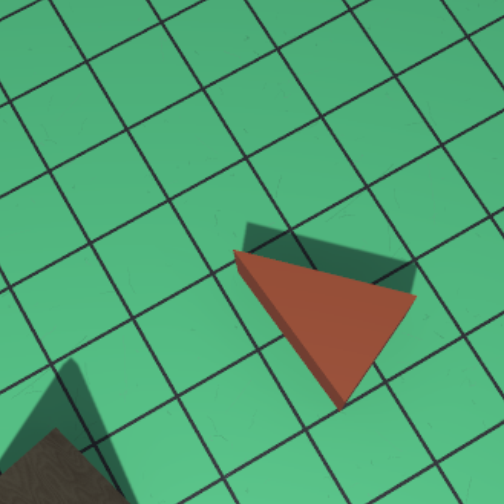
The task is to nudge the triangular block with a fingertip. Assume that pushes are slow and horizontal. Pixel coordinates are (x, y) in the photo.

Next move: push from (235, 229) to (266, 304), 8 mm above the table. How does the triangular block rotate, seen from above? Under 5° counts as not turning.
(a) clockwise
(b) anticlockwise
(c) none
b
